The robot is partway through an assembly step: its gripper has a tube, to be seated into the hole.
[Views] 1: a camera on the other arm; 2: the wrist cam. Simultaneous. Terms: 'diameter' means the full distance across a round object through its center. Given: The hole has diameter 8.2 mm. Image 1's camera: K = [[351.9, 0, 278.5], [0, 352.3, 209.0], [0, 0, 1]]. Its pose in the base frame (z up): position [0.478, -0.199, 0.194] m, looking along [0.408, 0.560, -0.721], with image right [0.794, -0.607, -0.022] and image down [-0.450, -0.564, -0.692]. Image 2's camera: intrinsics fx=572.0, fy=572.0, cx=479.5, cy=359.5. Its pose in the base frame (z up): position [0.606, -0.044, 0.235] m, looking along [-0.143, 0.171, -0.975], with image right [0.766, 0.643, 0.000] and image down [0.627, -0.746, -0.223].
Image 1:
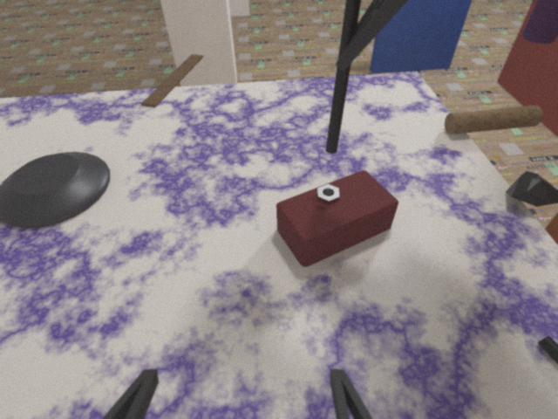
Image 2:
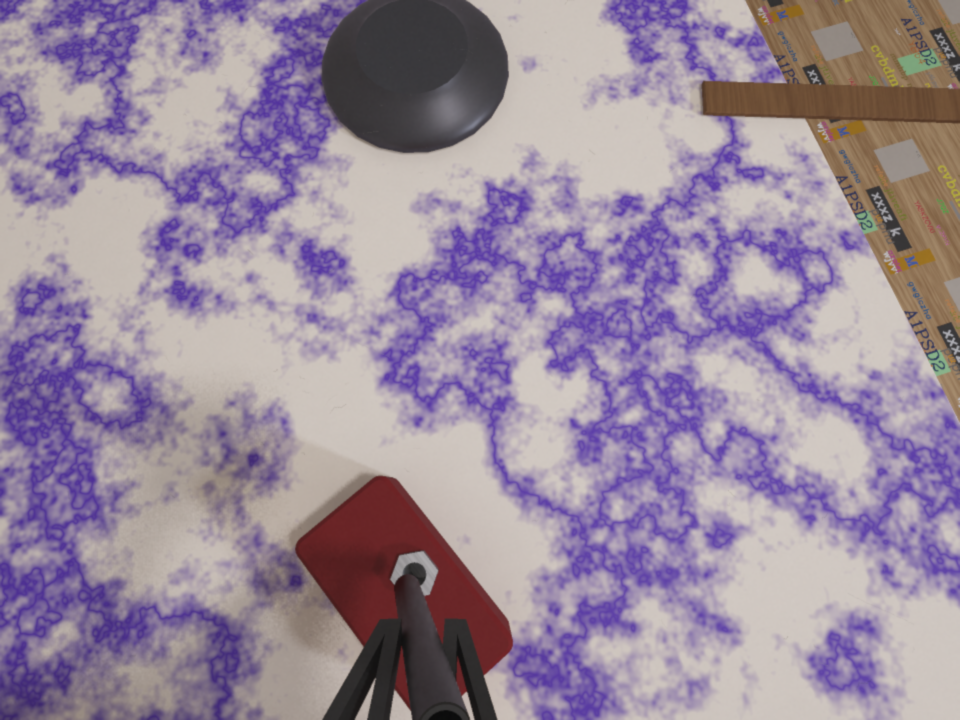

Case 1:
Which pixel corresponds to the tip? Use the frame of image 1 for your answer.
(331, 150)
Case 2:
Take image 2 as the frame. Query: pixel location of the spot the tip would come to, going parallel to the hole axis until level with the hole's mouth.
(419, 571)
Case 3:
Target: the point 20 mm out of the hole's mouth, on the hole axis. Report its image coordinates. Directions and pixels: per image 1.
(330, 169)
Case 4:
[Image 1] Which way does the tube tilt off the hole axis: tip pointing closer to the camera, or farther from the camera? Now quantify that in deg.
Closer, 10°
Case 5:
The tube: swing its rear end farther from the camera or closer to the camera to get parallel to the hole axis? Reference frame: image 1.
Closer
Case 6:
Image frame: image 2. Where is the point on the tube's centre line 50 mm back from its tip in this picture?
(419, 636)
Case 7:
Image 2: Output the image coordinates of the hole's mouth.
(414, 574)
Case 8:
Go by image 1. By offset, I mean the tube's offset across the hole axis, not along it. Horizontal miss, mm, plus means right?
-1 mm
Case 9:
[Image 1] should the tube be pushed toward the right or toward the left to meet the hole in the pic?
toward the right
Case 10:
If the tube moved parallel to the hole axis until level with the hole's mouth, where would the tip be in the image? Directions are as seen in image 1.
(327, 190)
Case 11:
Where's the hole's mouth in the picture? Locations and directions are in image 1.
(328, 192)
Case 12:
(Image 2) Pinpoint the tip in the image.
(406, 587)
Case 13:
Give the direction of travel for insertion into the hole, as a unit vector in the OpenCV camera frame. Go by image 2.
[0.00, 0.22, 0.97]
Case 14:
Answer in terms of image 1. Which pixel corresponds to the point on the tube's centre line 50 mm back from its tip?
(343, 65)
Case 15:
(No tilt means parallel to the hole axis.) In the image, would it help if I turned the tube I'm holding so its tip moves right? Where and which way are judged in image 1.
Yes
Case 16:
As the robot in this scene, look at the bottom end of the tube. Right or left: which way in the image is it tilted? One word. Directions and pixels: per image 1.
left
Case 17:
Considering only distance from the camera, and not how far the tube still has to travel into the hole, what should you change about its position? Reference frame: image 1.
Move it closer to the camera
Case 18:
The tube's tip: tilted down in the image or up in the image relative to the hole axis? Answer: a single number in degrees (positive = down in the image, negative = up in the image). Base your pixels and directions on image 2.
-2
